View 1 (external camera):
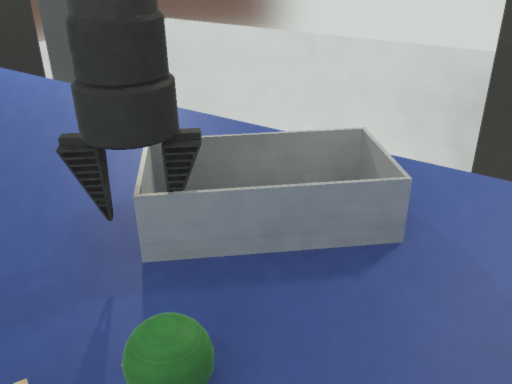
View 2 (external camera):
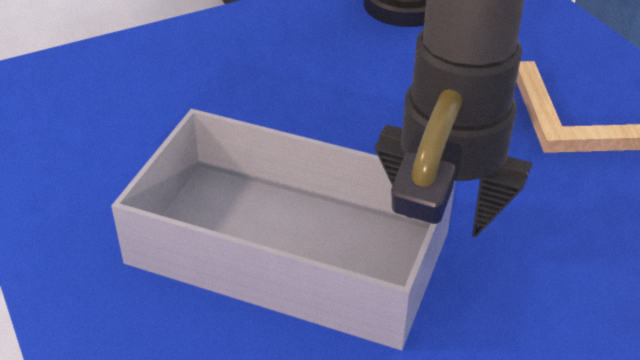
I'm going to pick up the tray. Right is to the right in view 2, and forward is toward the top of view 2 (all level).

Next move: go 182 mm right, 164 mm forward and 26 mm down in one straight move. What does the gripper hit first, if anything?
The tray
